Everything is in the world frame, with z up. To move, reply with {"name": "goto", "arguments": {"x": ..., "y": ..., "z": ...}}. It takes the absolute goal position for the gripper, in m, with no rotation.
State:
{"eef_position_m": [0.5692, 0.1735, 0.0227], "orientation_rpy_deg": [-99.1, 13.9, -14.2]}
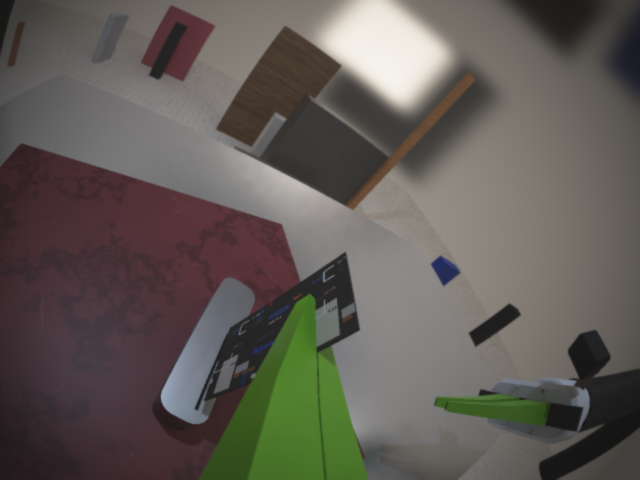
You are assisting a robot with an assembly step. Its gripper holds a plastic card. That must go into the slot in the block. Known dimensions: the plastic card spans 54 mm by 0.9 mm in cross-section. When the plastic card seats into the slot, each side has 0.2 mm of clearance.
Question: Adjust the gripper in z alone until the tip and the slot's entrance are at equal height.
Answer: {"name": "goto", "arguments": {"x": 0.5692, "y": 0.1735, "z": 0.0117}}
